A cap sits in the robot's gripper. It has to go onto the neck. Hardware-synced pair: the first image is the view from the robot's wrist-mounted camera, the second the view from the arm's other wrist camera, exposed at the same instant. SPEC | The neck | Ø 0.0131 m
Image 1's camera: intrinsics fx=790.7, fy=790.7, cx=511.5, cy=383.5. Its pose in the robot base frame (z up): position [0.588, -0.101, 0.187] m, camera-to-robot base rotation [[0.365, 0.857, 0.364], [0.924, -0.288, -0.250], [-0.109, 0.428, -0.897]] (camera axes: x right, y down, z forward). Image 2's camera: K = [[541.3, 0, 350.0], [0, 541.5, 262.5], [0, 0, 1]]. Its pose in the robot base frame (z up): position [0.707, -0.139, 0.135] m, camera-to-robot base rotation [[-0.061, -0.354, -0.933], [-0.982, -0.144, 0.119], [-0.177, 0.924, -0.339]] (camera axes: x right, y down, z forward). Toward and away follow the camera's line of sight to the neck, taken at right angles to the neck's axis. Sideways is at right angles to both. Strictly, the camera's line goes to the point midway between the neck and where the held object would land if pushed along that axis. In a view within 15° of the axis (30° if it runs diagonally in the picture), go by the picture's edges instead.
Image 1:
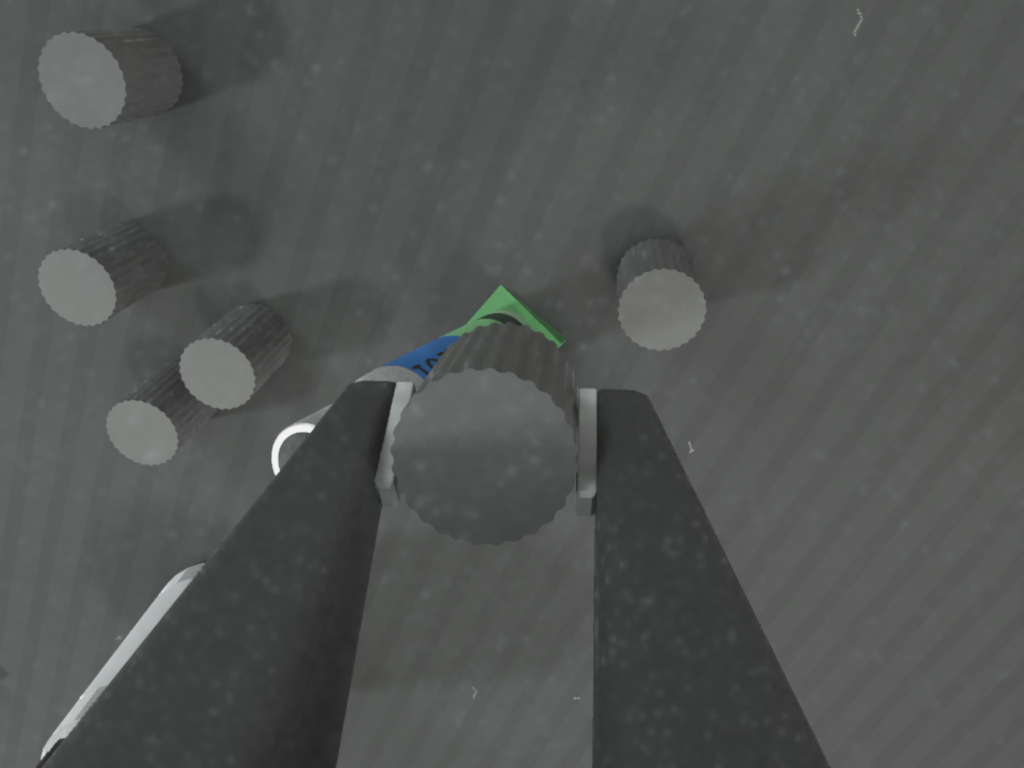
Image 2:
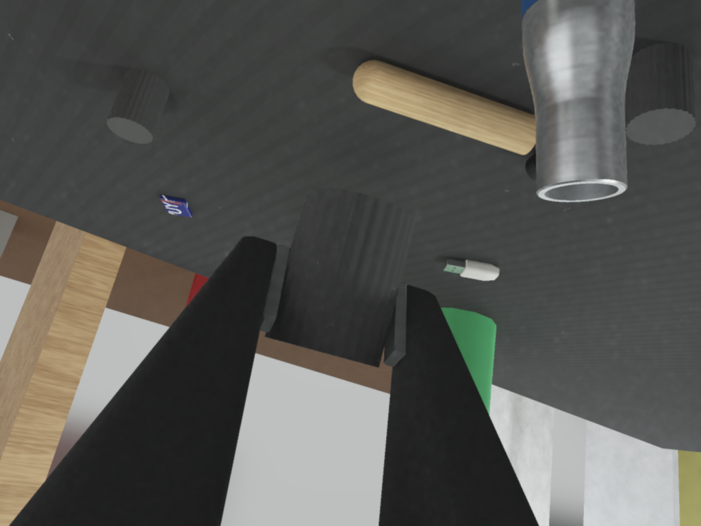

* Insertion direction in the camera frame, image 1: [0.31, -0.25, 0.92]
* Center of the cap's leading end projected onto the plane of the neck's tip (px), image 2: (360, 196)
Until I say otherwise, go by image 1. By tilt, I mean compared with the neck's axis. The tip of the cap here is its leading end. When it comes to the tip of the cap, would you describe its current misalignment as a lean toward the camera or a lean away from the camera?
Away
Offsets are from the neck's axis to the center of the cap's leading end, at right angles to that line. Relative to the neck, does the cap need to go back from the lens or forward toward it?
Back from the lens, 34.1 mm.
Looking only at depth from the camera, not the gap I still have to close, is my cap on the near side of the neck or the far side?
It's on the near side.
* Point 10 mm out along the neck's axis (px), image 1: (268, 490)
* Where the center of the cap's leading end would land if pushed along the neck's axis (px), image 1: (510, 388)
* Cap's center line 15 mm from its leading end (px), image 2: (336, 296)
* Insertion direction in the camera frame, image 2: [0.03, -0.99, 0.12]
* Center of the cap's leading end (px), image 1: (504, 393)
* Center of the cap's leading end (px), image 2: (360, 210)
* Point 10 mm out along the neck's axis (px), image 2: (582, 255)
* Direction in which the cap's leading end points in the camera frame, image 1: [0.08, -0.26, 0.96]
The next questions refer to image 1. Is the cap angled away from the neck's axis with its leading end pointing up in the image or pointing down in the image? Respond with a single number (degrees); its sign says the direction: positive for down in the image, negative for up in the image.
-8
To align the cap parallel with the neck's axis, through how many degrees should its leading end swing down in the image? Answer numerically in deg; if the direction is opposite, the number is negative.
8
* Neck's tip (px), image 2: (580, 192)
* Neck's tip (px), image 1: (308, 465)
